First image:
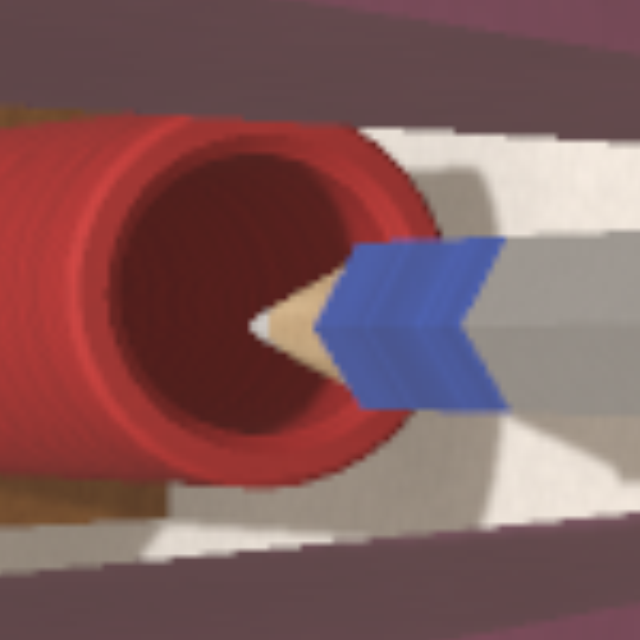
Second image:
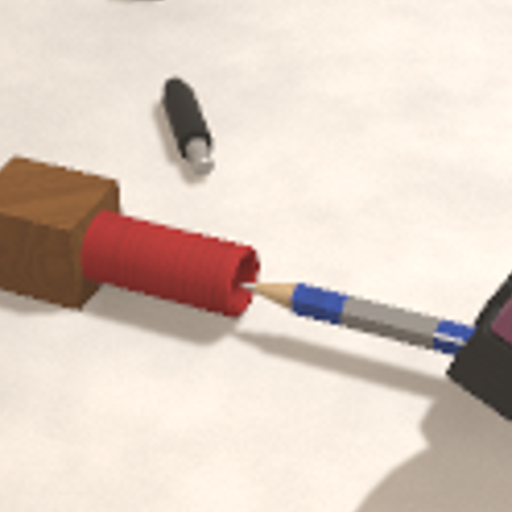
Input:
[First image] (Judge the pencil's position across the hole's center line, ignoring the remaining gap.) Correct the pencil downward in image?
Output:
No
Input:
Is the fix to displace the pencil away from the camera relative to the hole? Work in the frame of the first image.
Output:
Yes
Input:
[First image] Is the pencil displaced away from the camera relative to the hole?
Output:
No
